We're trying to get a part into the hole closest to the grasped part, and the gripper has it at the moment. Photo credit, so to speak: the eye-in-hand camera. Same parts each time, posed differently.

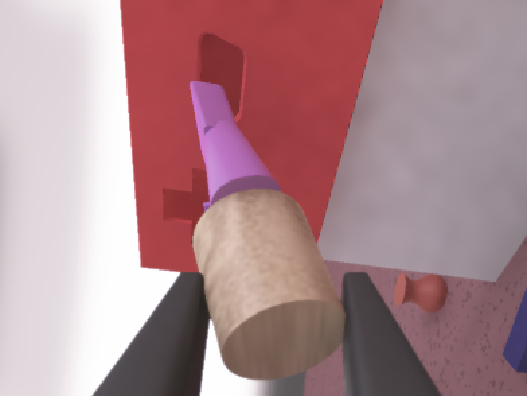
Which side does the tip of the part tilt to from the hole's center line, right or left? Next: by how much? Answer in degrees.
left, 17 degrees
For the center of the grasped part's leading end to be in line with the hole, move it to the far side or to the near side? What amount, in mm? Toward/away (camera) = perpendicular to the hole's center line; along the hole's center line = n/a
near side, 6.0 mm
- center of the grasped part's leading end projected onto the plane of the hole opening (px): (213, 100)
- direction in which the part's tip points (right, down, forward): [-0.29, -0.80, 0.53]

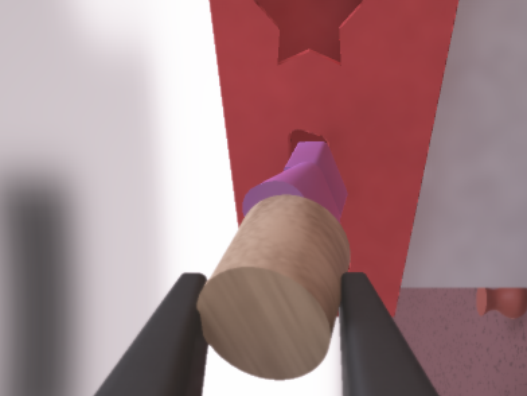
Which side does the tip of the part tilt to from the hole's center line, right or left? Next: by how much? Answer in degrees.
right, 10 degrees
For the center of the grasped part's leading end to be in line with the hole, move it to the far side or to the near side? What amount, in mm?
far side, 7.7 mm
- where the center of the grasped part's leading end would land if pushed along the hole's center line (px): (324, 148)
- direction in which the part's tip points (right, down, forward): [0.19, -0.61, 0.77]

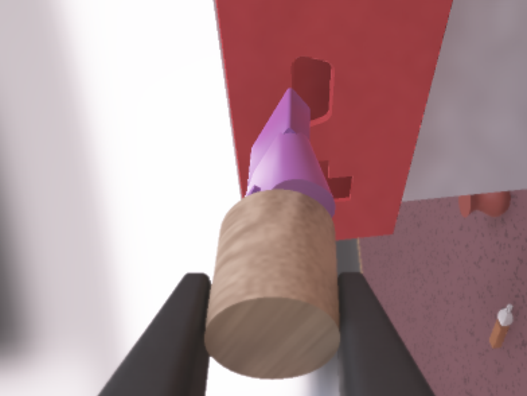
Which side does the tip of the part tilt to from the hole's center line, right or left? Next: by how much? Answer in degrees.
right, 6 degrees
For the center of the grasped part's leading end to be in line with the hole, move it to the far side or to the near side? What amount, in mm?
far side, 8.4 mm
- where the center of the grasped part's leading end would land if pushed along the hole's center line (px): (275, 81)
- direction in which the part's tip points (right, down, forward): [0.00, -0.79, 0.62]

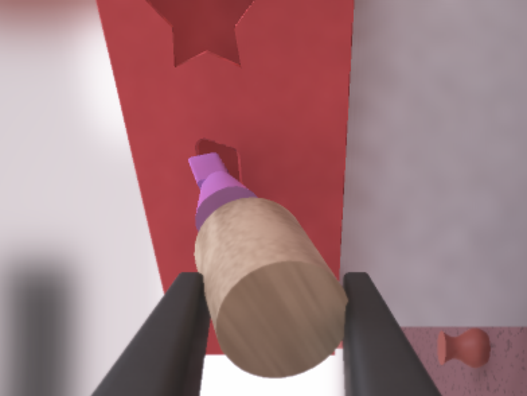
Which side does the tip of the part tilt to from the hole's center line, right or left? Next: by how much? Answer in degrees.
left, 14 degrees
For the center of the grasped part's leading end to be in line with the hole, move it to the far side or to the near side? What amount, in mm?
far side, 0.9 mm
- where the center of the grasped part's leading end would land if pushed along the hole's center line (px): (220, 178)
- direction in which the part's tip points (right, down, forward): [-0.29, -0.56, 0.78]

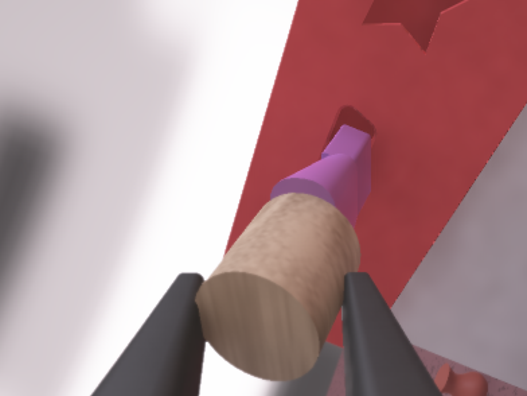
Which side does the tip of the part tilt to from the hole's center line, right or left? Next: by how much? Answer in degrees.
right, 7 degrees
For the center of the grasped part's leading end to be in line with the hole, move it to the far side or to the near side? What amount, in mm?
near side, 0.8 mm
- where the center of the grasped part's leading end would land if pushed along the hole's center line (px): (358, 159)
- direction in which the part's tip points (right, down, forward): [0.33, -0.64, 0.70]

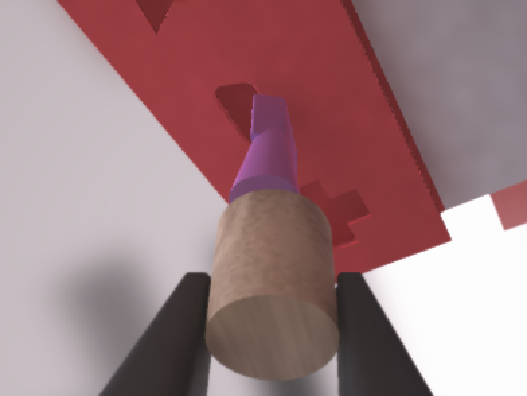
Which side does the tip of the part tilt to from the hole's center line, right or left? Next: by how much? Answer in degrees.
left, 1 degree
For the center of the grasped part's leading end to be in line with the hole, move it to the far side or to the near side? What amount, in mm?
far side, 5.5 mm
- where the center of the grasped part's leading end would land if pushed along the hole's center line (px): (278, 107)
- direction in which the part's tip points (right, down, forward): [-0.02, -0.78, 0.63]

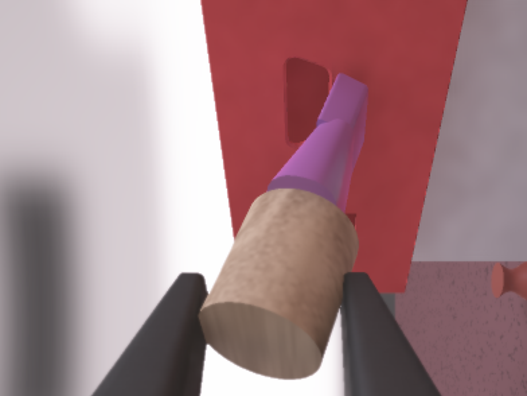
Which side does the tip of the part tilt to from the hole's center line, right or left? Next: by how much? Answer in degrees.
right, 17 degrees
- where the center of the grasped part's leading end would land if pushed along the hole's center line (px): (351, 105)
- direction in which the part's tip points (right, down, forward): [0.29, -0.81, 0.51]

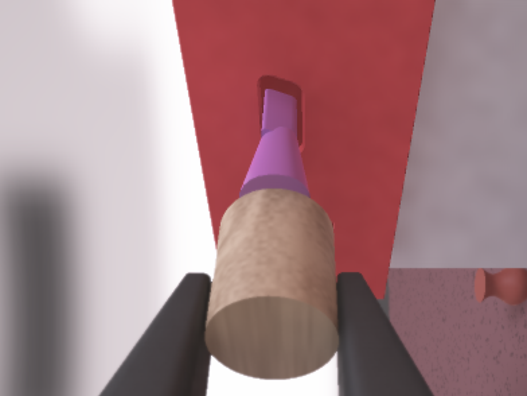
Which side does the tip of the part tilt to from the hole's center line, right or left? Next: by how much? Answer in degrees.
0 degrees
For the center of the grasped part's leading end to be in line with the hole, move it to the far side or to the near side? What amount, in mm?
0.0 mm
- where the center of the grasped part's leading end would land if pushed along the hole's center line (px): (282, 120)
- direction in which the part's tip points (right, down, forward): [0.00, -0.79, 0.62]
